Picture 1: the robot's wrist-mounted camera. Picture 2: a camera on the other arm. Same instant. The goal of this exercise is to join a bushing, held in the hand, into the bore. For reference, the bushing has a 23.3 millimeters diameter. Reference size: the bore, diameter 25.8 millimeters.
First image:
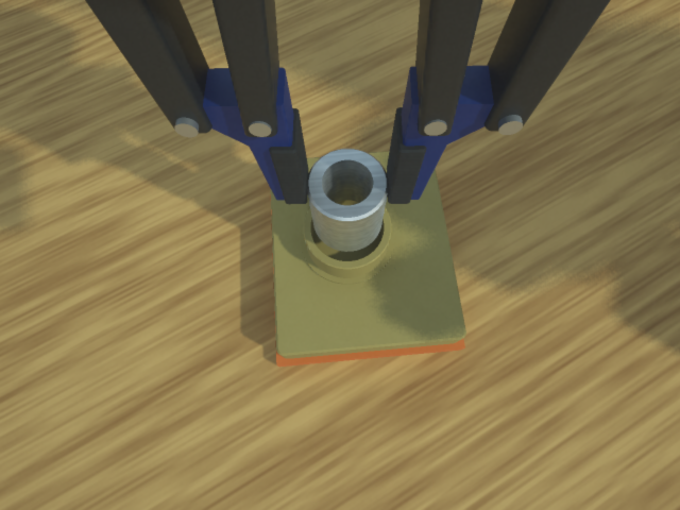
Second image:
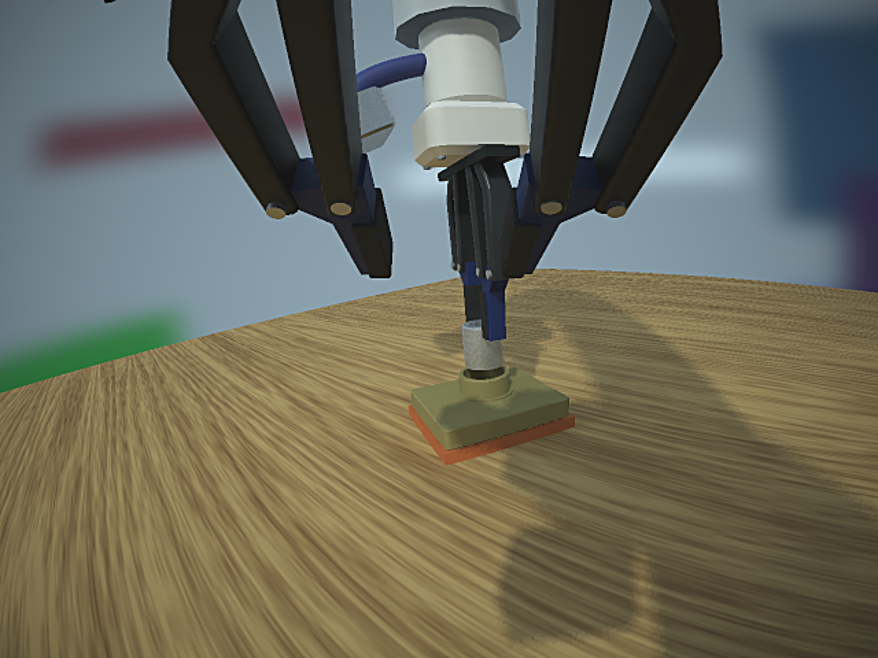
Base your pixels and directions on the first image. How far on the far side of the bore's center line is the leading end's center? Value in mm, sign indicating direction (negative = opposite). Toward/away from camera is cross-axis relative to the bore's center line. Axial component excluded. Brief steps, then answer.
The first image: leading end at (347, 219), bore at (347, 226)
The second image: leading end at (484, 363), bore at (483, 371)
Let g be the gap along the axis, d the offset away from the first image's camera, and s the offset to the right in the first image
s ≈ 0.1 mm
In the first image it looks 2.4 mm out along the axis: 0.4 g + 0.92 d = 2.4
In the second image it looks 4.9 mm out along the axis: 0.94 g + 0.11 d - 0.32 s = 4.9
Solving: g = 5.2 mm, d = 0.3 mm
Answer: 0.3
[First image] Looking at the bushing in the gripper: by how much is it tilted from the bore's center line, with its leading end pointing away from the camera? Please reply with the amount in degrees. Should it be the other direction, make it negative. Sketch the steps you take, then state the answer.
Leading end at (347, 219)
20 mm back along its center line: (347, 191)
If it were straight, that would be at (347, 191)
The difference has a component of 0.0 px closer to the camera
At about 3.05 px/mm, that's 0.0 / 3.05 = 0.0 mm
Its rear end leans asin(0.0 / 20) = 0° that way
Answer: 0
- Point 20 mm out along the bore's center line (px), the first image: (347, 200)
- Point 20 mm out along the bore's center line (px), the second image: (481, 340)
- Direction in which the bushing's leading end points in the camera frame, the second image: [0.09, 0.97, 0.23]
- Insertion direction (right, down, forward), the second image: [0.09, 0.97, 0.23]
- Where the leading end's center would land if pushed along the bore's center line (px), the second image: (484, 371)
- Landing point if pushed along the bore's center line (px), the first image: (347, 225)
